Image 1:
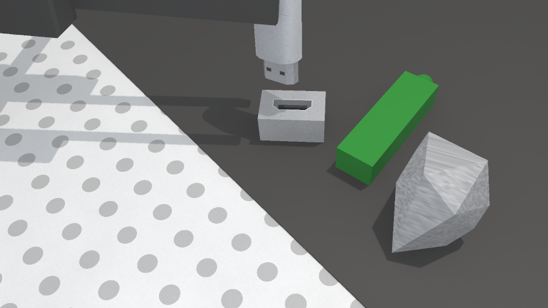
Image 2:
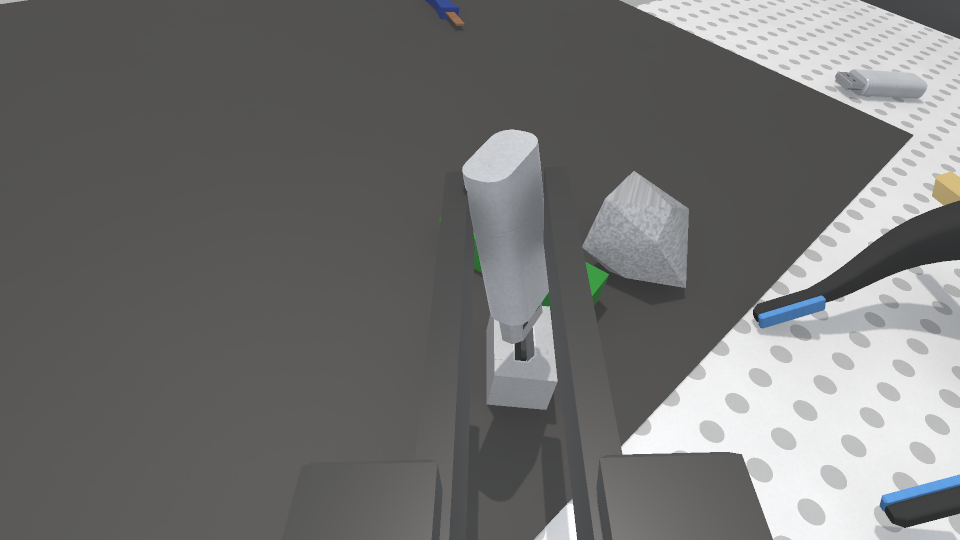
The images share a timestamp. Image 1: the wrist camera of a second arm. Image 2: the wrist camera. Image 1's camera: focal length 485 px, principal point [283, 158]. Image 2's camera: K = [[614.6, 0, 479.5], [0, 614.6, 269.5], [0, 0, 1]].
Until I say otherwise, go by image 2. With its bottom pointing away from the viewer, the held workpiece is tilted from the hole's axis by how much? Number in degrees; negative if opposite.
5
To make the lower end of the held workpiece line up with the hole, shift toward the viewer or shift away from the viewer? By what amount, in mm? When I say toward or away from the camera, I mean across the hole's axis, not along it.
5 mm away
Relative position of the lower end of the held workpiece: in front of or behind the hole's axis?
In front
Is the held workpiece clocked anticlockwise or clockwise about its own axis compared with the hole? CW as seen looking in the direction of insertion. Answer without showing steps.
Clockwise
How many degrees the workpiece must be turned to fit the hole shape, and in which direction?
32° counterclockwise
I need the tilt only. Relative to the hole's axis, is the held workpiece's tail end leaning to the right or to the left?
Left
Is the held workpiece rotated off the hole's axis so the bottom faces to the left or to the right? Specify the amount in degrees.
16° right
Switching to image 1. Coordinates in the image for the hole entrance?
[292, 104]
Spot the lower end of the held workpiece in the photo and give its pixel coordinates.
[279, 79]
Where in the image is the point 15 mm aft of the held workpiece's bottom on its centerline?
[278, 41]
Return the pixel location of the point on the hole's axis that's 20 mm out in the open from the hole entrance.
[290, 65]
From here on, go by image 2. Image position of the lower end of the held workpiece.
[525, 323]
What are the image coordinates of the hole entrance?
[523, 338]
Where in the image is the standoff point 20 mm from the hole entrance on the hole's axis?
[540, 285]
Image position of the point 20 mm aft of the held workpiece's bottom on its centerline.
[516, 265]
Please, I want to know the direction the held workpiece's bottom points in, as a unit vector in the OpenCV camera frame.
[0.14, 0.71, 0.69]
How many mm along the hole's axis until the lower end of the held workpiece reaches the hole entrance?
11 mm
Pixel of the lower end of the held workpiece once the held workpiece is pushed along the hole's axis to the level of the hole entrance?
[516, 351]
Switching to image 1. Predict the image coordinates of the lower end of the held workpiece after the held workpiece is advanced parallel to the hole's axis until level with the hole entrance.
[281, 100]
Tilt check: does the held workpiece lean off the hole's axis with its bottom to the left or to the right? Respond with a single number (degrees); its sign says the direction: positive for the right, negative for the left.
-1
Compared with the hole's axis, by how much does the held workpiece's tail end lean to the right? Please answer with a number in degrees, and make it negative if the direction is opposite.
1
